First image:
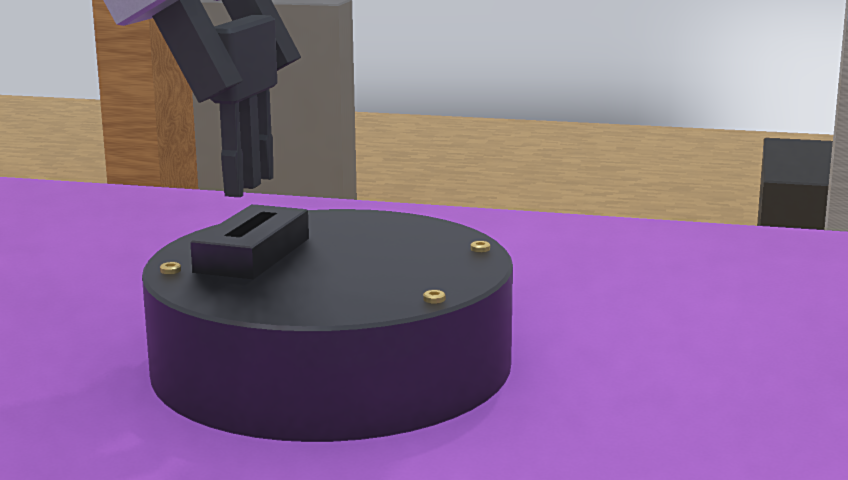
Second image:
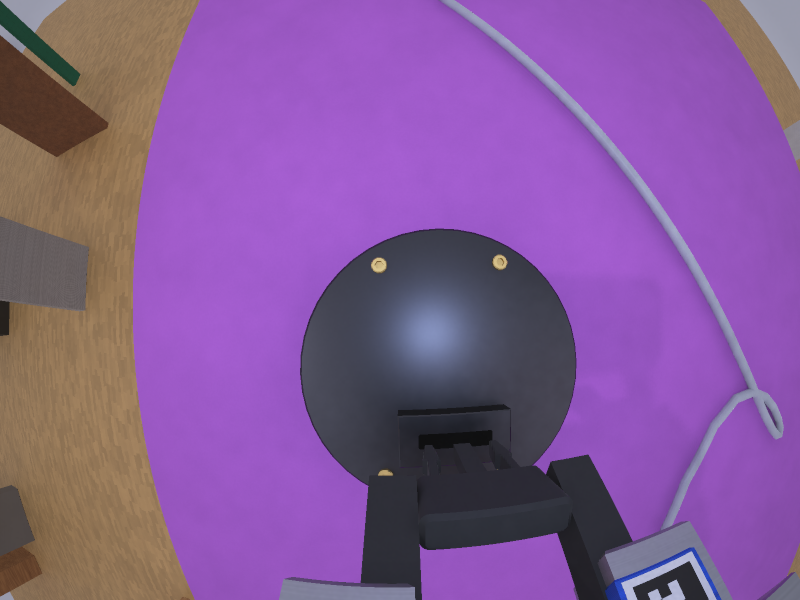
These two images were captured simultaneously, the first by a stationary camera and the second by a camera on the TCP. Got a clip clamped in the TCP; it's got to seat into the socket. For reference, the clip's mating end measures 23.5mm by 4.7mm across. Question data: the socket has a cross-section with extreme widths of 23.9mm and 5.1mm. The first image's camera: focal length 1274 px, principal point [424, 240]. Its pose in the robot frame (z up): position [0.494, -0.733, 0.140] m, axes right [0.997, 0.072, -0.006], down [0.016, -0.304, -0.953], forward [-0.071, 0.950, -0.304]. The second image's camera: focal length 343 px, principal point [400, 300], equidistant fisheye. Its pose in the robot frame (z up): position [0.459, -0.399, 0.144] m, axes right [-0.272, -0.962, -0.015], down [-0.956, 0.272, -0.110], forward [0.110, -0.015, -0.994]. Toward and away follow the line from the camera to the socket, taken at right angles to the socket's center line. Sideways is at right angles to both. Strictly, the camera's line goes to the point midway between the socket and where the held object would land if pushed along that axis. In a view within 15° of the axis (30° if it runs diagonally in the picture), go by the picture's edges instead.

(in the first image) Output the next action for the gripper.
It's lined up and straight, so push it straight in.

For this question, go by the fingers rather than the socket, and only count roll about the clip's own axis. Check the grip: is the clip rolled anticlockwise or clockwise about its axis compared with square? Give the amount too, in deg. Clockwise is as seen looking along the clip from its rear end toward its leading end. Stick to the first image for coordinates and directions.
0°
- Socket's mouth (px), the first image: [251, 224]
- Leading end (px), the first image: [249, 186]
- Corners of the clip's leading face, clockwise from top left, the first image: [223, 196], [258, 176], [274, 177], [240, 197]
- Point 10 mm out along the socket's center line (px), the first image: [249, 188]
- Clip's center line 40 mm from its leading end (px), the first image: [242, 38]
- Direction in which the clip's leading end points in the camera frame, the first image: [0.01, 0.95, 0.30]
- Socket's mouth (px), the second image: [456, 440]
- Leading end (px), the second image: [461, 450]
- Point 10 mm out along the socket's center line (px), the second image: [461, 450]
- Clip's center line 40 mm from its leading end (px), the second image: [495, 517]
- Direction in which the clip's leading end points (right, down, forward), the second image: [0.02, 0.11, 0.99]
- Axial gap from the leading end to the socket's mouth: 10.5 mm
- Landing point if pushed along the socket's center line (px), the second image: [456, 440]
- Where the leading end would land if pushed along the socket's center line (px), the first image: [251, 224]
